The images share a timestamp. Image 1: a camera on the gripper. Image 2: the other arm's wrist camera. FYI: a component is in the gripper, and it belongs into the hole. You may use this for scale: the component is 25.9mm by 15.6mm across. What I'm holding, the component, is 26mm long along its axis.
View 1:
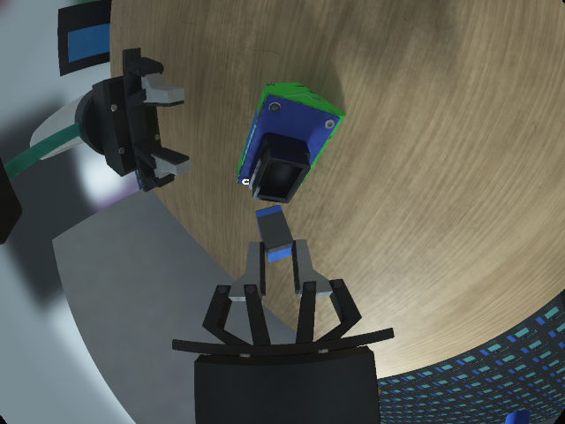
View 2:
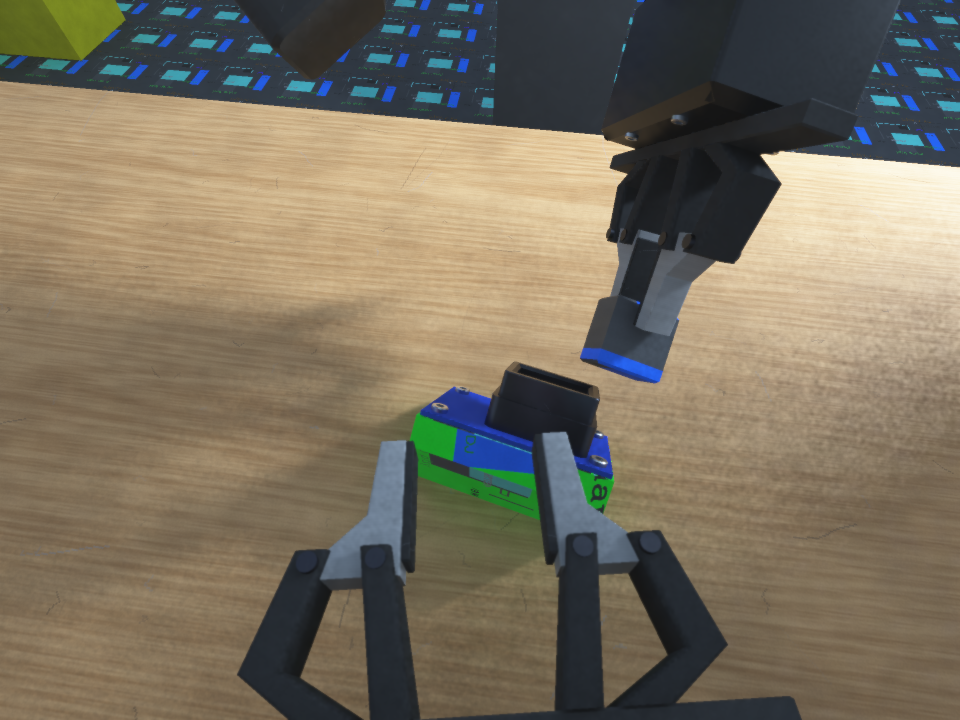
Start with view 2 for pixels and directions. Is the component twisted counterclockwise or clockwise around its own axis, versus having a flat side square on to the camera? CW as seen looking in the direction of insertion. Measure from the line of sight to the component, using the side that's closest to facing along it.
counterclockwise

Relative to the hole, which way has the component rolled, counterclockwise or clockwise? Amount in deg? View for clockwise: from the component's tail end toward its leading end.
21° counterclockwise

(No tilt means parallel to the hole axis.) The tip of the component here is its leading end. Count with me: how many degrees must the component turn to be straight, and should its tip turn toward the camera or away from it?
13 degrees, away from the camera.

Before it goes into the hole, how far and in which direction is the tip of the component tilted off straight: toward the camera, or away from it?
13° toward the camera
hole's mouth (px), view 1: (280, 183)
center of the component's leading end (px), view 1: (268, 217)
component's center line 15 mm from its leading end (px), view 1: (275, 237)
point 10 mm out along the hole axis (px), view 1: (281, 196)
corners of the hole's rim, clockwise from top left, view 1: (273, 164), (303, 170), (285, 200), (258, 196)
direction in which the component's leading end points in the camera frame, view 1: [-0.31, -0.82, 0.48]
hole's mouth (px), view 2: (553, 378)
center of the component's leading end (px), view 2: (617, 372)
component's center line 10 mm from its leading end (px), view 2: (625, 347)
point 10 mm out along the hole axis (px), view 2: (561, 354)
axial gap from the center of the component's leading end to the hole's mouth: 10 mm
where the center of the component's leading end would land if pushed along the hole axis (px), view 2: (609, 396)
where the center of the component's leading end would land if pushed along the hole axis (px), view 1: (267, 204)
